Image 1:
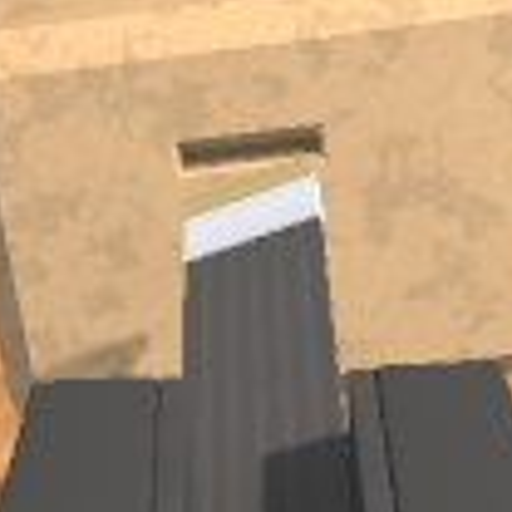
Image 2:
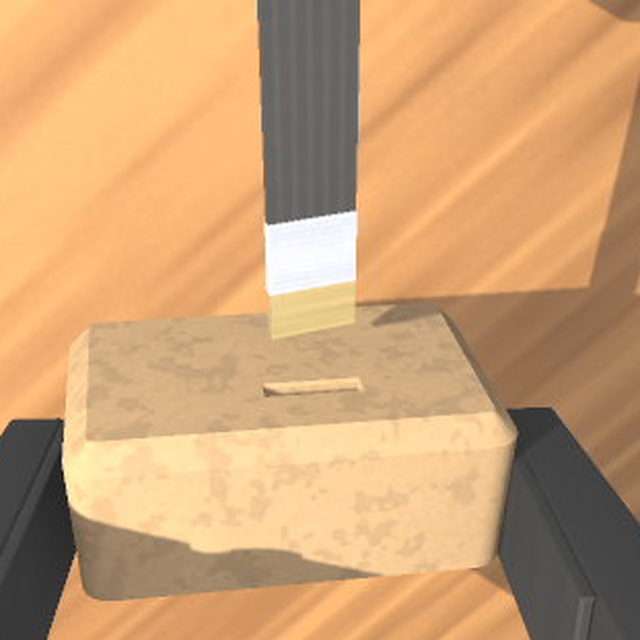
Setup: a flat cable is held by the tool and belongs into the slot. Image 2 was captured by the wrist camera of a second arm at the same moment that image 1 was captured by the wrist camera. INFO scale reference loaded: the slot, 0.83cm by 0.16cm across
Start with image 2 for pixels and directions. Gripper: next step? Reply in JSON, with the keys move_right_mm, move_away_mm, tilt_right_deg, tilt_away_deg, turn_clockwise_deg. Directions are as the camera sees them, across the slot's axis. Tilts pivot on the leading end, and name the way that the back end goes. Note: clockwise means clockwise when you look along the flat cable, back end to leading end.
{"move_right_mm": 0.2, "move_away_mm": 0.2, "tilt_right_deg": 2, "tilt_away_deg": 0, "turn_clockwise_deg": 12}
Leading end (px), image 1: x=250, y=180
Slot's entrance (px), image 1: x=249, y=151
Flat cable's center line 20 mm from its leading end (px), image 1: x=256, y=316
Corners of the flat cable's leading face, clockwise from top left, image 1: x=185, y=196, x=311, y=151, x=316, y=165, x=190, y=210
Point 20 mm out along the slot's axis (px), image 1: x=243, y=275
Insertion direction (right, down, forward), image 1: [0.00, -0.49, 0.87]
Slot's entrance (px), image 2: x=312, y=387
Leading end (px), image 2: x=312, y=328
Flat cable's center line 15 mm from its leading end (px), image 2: x=310, y=153
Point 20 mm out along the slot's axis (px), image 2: x=317, y=165
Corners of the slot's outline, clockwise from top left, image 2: x=265, y=385, x=356, y=379, x=359, y=388, x=267, y=395
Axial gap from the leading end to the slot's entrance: 0.0060 m
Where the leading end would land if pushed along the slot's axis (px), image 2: x=310, y=388
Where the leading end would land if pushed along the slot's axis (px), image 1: x=252, y=147
